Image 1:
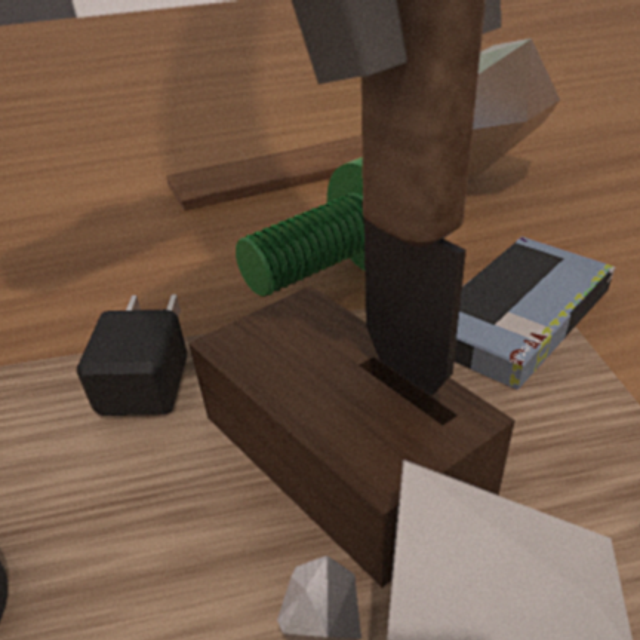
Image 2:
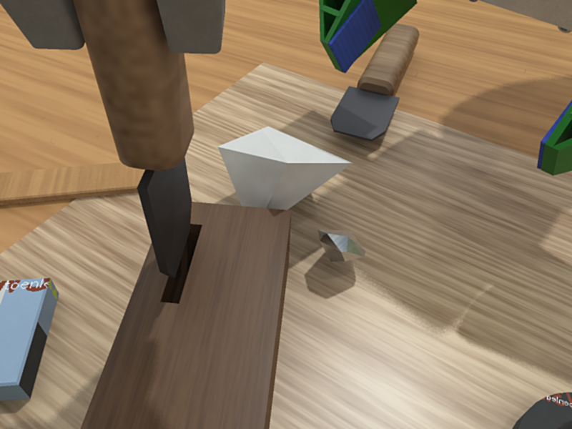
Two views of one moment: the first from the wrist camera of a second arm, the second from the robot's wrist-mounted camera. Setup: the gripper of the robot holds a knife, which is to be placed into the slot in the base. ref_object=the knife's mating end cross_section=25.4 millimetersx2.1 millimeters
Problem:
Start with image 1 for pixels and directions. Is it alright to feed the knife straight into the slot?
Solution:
Yes. It's lined up and straight, so push it straight in.
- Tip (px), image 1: (406, 376)
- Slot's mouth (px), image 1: (406, 389)
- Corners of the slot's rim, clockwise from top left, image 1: (358, 365), (373, 356), (458, 415), (442, 426)
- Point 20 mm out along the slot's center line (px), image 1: (409, 317)
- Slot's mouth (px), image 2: (182, 260)
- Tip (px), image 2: (180, 252)
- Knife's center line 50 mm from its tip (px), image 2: (148, 97)
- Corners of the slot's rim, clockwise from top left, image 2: (186, 223), (202, 224), (179, 303), (160, 302)
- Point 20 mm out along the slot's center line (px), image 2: (172, 211)
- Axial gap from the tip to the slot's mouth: 4 mm
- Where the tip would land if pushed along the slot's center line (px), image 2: (182, 261)
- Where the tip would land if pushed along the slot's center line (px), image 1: (405, 388)
